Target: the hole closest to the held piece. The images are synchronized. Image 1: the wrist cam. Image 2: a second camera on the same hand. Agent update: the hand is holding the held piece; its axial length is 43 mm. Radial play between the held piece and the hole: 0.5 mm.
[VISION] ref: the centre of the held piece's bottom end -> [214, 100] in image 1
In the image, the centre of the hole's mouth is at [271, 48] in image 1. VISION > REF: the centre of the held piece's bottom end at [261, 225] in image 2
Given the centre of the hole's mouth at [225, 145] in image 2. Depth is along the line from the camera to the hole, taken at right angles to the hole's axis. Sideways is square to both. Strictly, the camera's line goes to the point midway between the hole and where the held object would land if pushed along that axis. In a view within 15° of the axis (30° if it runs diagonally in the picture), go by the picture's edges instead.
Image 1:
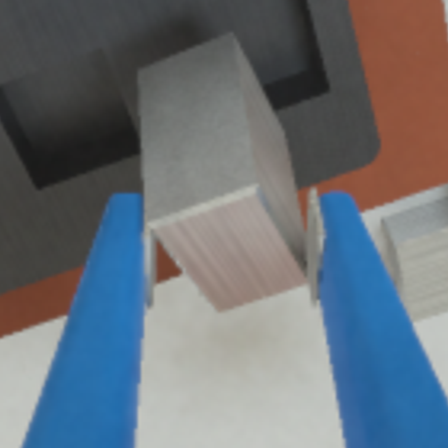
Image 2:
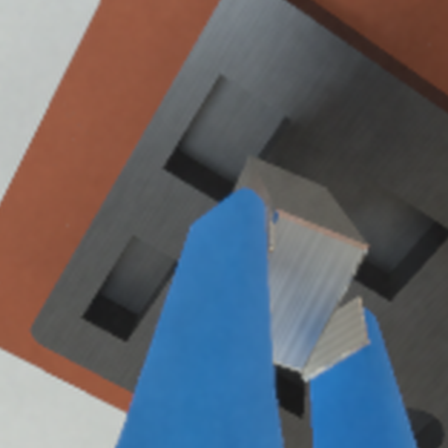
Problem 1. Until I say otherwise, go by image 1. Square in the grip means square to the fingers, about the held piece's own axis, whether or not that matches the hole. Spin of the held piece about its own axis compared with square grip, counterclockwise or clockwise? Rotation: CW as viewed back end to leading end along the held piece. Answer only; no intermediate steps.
counterclockwise

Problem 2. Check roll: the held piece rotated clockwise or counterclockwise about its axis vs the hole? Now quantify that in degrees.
counterclockwise, 7.2°

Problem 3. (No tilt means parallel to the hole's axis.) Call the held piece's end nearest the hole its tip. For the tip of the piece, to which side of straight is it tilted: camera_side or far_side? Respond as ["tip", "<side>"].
["tip", "camera_side"]

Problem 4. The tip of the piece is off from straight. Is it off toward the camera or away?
toward

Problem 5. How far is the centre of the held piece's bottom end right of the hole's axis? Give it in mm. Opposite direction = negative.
-16.2

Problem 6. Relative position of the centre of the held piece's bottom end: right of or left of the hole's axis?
left

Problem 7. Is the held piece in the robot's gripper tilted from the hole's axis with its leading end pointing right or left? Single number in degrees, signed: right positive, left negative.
8.2

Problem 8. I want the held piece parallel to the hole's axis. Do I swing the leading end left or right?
left
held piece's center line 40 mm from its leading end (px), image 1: [233, 246]
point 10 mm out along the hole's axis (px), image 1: [280, 65]
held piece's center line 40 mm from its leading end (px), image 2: [288, 291]
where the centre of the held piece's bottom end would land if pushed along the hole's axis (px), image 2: [270, 187]
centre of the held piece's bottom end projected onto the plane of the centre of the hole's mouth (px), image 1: [201, 59]
